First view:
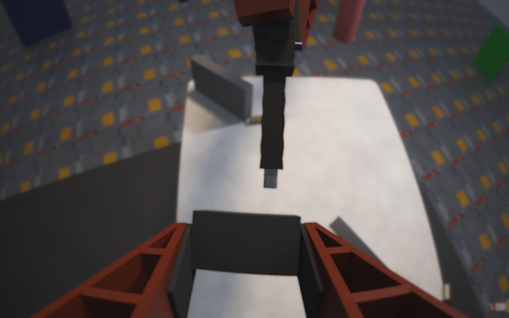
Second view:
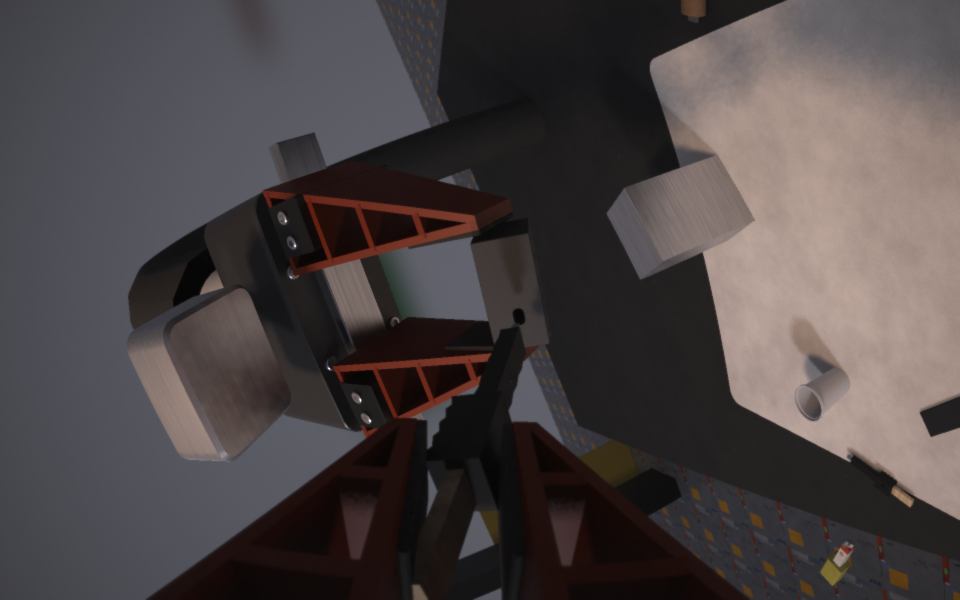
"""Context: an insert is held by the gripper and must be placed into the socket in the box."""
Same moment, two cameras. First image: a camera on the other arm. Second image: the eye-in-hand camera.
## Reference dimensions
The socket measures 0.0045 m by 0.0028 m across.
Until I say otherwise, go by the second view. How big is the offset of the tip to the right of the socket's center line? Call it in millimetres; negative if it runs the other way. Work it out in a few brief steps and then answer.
Tip at (517, 330), socket at (519, 316)
Gap along the axis ≈ 7.5 mm
Pushed straight in, it lands at (518, 317)
Its miss has a component of 0.8 px left
Scale that way ≈ 4.13 px/mm
Offset = 0.8 / 4.13 = 0.2 mm
Final answer: -0.2
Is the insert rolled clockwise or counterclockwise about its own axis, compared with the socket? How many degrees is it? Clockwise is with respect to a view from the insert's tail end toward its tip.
3° counterclockwise
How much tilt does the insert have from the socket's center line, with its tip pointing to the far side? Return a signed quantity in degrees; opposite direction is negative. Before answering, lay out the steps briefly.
If it were straight, the insert would be seen about 25° from end-on
It's seen about 28° from end-on
Its tail end leans 28 - 25 = 3° to the far side, so its tip points to the near side
Final answer: -3
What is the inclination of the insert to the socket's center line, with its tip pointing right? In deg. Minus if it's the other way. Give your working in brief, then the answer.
Tip at (517, 330)
50 mm back along its center line: (464, 479)
If it were straight, that would be at (505, 476)
The difference has a component of 41.1 px left
At about 6.81 px/mm, that's 41.1 / 6.81 = 6.0 mm
Its tail end leans asin(6.0 / 50) = 7° that way, so its tip points right
Final answer: 7
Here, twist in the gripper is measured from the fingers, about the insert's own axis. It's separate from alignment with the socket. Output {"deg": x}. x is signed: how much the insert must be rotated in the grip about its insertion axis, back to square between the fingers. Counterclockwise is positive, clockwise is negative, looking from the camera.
{"deg": -18}
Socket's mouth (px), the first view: (268, 214)
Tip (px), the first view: (270, 188)
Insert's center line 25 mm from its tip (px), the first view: (273, 102)
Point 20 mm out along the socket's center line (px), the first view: (271, 145)
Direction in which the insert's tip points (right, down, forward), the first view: [-0.04, 1.00, -0.04]
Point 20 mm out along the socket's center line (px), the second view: (516, 355)
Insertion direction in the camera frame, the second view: [0.10, -0.37, 0.92]
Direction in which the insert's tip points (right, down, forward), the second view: [0.22, -0.39, 0.89]
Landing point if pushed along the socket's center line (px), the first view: (268, 214)
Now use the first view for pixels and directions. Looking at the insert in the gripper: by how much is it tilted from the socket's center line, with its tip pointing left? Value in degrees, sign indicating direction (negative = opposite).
0
